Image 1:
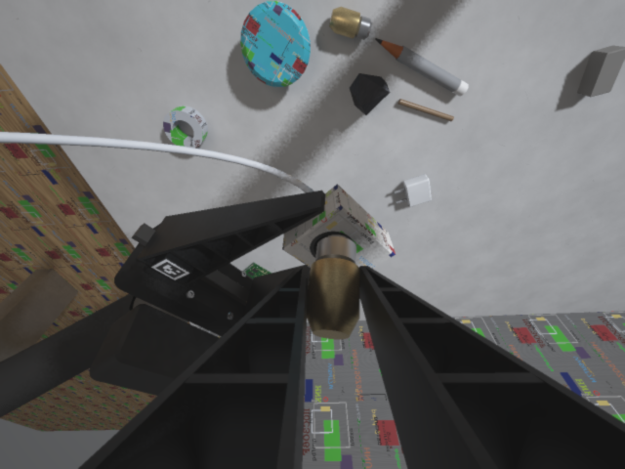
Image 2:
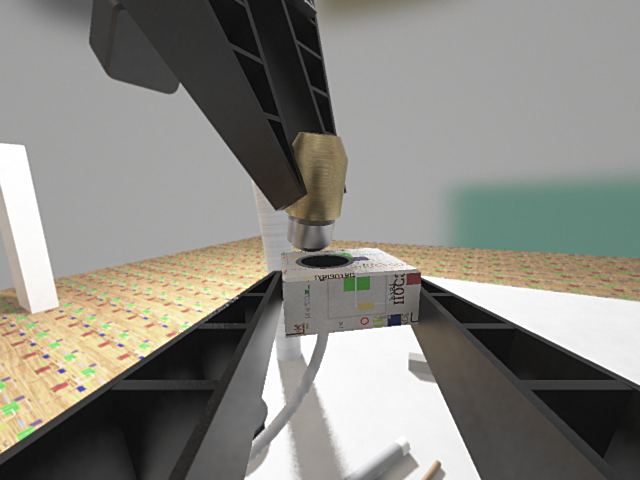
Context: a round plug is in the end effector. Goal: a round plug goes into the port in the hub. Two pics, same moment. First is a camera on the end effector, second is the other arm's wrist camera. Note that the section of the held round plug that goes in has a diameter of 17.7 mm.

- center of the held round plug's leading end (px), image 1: (337, 242)
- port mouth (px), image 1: (331, 247)
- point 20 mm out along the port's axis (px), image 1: (334, 280)
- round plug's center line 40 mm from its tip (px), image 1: (330, 333)
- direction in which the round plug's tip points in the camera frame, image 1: [0.11, -0.83, 0.55]
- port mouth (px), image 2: (324, 260)
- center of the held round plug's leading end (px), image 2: (309, 244)
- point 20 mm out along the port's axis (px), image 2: (323, 206)
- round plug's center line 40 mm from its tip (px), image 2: (319, 136)
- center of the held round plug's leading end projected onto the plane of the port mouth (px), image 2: (309, 257)
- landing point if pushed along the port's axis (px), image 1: (336, 235)
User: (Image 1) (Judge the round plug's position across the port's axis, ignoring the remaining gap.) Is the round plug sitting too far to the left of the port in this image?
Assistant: No
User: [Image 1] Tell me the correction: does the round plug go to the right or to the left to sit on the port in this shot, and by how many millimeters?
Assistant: To the left, 2.8 millimeters
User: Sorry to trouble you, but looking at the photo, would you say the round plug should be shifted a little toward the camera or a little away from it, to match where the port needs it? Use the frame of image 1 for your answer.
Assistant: away
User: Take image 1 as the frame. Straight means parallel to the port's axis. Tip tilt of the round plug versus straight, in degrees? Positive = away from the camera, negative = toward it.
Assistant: -13°
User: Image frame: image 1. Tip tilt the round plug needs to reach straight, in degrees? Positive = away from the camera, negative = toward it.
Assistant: +13°
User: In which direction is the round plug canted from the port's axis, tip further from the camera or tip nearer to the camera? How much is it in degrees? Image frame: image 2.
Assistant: further, 14°
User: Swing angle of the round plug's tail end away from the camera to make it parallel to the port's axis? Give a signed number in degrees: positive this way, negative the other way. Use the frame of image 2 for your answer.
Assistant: +14
